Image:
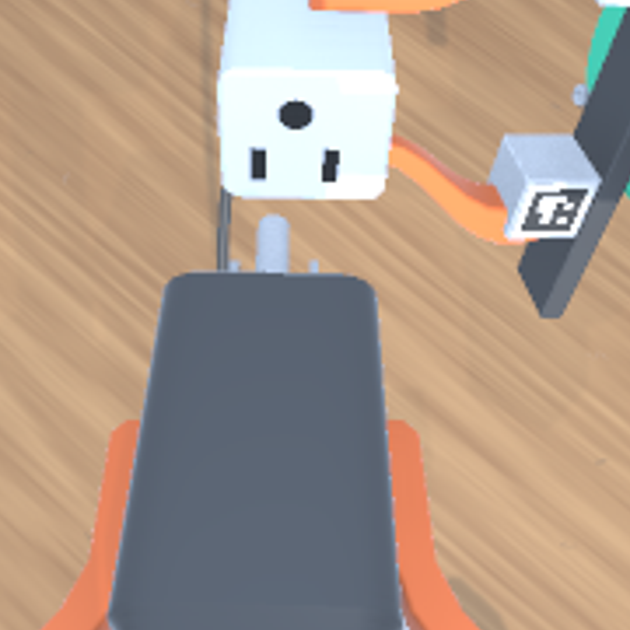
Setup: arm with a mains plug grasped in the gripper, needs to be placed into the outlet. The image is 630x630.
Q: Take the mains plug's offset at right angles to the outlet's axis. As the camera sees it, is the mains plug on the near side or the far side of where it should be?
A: the far side
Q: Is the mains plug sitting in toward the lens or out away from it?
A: out
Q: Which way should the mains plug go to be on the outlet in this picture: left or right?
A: right
